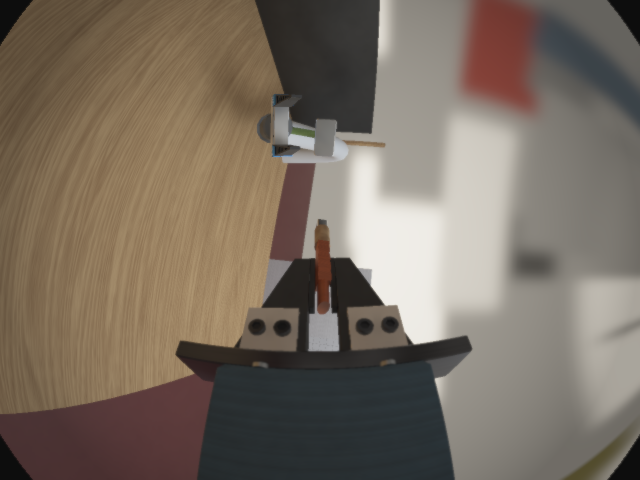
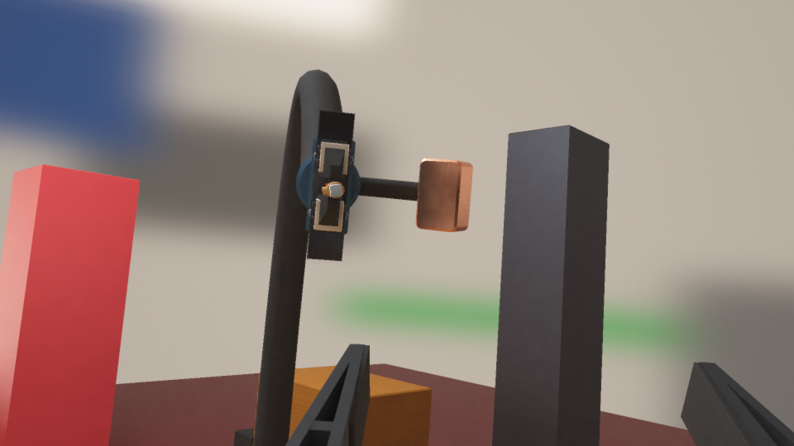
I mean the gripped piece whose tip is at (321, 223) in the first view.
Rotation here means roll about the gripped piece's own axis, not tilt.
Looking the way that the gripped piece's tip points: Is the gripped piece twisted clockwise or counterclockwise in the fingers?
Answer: Clockwise

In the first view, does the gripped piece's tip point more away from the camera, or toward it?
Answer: Away
